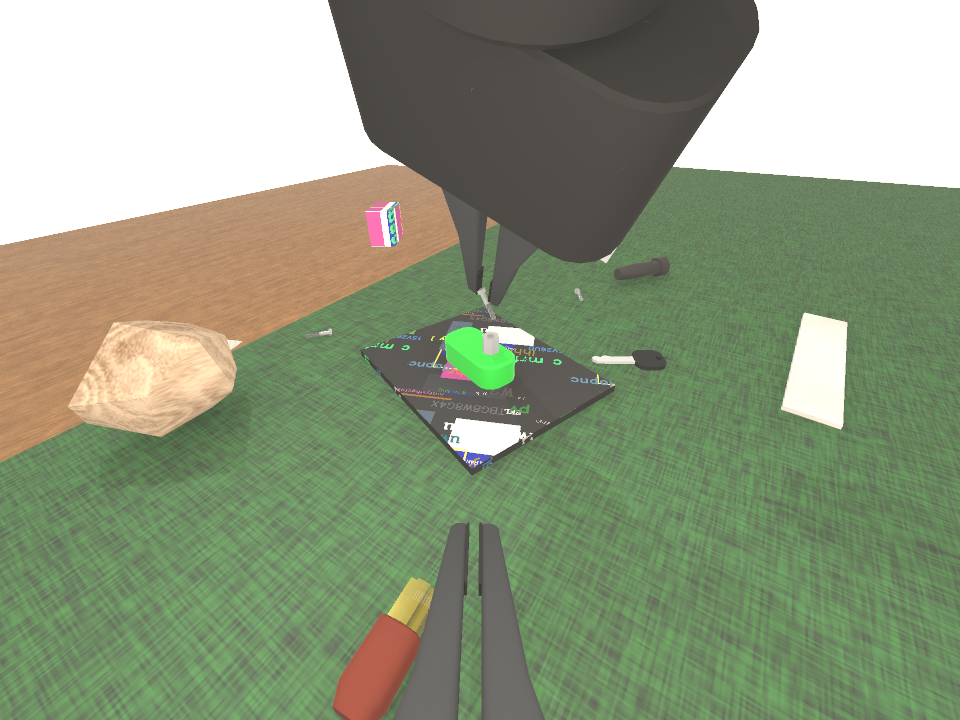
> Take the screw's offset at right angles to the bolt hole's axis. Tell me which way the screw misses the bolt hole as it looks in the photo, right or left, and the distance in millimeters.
Right, 1.9 millimeters
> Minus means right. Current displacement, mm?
-1.9 mm
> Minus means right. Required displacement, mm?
1.9 mm
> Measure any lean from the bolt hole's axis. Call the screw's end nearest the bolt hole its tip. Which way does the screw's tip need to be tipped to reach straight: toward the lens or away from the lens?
Away from the lens, by 13°.
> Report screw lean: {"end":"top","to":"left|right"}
{"end":"top","to":"left"}
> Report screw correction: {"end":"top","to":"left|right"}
{"end":"top","to":"right"}
